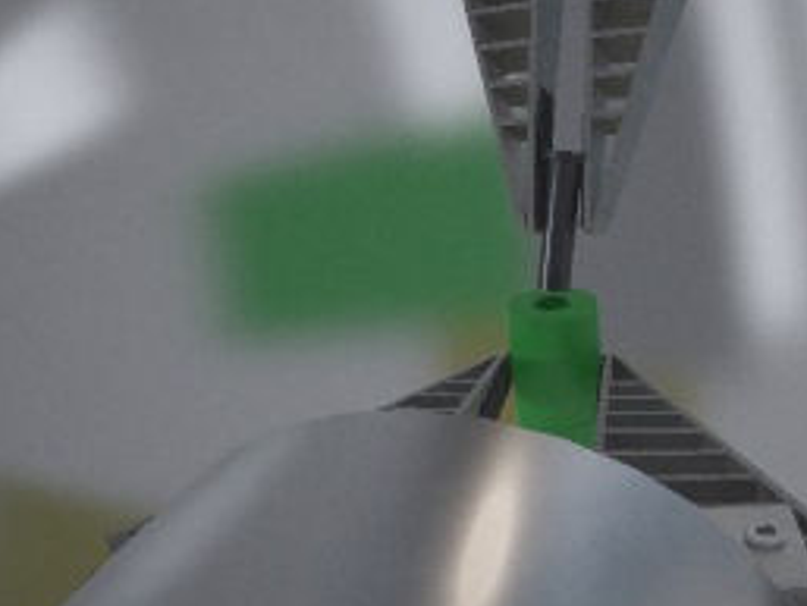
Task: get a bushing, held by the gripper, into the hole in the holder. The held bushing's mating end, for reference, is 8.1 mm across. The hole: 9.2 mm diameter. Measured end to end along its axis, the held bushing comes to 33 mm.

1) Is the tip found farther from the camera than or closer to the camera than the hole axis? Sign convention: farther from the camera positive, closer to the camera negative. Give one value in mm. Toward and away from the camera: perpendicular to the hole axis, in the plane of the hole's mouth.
1.5

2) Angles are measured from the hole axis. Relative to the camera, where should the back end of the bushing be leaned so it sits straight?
Toward the camera

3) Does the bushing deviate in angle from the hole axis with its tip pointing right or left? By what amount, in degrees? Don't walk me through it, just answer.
left, 9°

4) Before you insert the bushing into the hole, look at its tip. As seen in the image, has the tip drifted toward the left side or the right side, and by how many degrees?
The left side, 9 degrees

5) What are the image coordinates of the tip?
[553, 288]

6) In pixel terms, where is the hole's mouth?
[551, 302]

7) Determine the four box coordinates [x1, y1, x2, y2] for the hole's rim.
[532, 296, 570, 309]

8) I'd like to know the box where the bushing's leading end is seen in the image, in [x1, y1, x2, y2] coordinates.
[536, 284, 569, 292]

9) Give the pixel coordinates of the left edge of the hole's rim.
[532, 304]

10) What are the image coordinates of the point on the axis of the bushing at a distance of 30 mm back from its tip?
[565, 164]

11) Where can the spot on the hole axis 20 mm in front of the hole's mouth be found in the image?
[546, 222]

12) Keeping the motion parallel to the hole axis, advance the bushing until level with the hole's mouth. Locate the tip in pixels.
[554, 300]
